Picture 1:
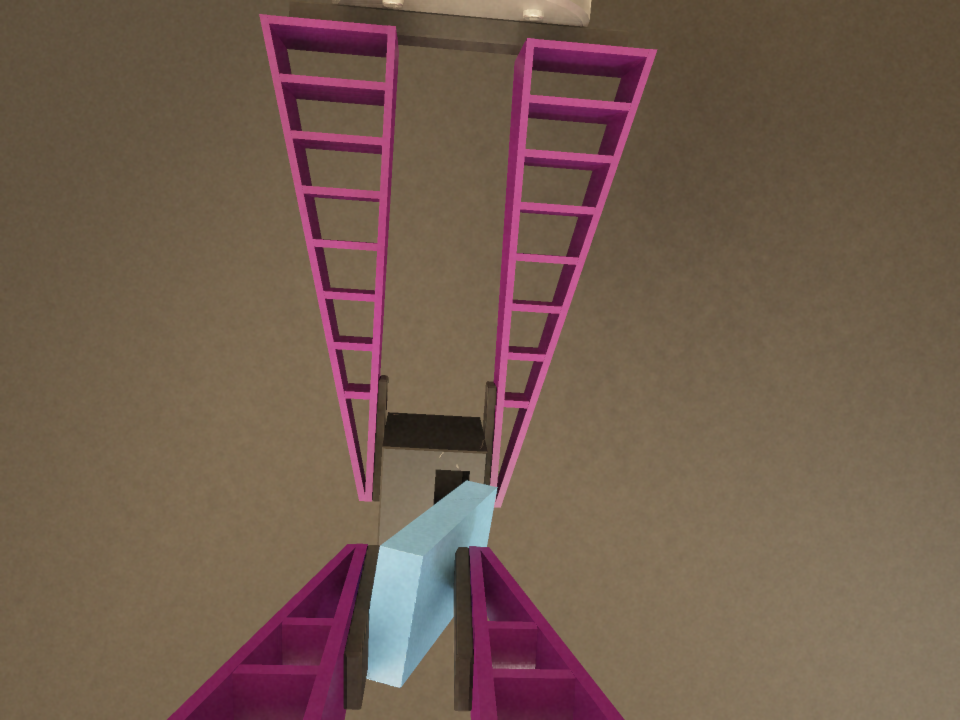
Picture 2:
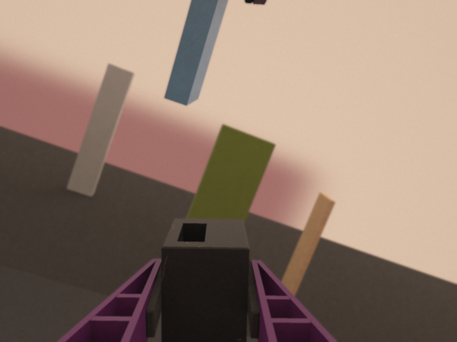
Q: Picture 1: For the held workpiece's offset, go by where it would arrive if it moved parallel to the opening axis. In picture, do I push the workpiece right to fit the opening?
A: No
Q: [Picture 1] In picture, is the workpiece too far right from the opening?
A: Yes
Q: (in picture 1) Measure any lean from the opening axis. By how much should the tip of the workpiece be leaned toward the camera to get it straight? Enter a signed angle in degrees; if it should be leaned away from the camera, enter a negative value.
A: 12°
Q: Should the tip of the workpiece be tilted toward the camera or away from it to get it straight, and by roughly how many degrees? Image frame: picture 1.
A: Toward the camera, 12°
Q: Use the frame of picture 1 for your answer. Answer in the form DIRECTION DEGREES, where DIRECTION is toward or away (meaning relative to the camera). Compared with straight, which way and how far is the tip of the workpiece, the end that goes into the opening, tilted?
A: away 12
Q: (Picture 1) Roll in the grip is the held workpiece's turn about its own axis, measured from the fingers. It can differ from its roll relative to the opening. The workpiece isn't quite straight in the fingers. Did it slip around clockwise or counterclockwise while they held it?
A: It slipped around clockwise, 8 degrees.
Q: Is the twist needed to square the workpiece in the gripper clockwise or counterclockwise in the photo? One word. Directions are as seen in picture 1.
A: counterclockwise
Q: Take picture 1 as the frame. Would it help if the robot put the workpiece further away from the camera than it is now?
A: Yes
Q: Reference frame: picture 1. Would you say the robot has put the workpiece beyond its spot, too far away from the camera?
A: No
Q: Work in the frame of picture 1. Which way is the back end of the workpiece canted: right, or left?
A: It's canted left.
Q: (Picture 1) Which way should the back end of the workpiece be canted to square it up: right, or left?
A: It should be canted right.
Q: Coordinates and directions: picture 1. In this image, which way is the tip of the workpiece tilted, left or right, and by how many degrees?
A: Right, 15 degrees
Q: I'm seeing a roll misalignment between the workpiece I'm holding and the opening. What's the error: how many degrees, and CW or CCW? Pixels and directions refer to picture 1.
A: 5° CW
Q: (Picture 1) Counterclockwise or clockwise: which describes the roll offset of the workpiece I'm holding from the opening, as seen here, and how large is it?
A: Clockwise, 5°.
